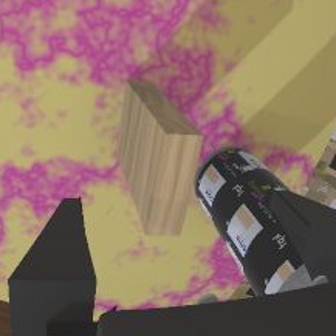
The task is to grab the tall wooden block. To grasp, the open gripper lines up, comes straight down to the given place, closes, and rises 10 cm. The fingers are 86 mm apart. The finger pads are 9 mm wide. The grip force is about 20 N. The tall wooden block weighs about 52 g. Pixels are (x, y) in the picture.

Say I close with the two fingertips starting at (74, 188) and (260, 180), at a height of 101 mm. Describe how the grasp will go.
The fingers miss it, and close on air.
